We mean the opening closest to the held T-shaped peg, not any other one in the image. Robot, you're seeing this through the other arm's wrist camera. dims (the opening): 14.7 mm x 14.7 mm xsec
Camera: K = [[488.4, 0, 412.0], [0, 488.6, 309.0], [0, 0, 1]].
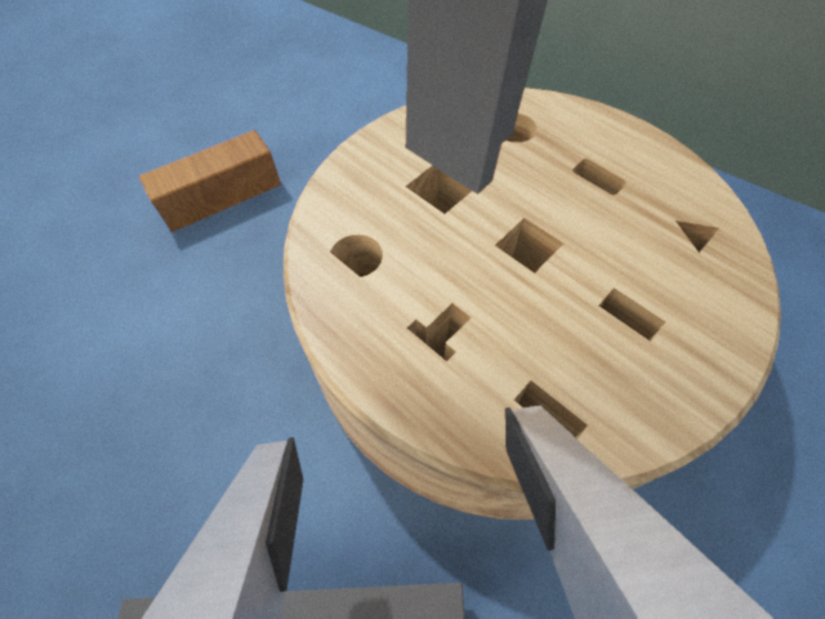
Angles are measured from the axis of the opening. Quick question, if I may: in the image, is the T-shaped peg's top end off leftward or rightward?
It is off 2° rightward.
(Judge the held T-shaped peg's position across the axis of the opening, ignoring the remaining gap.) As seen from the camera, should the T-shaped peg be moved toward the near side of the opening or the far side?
far
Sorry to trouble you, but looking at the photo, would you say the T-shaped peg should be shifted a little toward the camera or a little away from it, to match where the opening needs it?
away
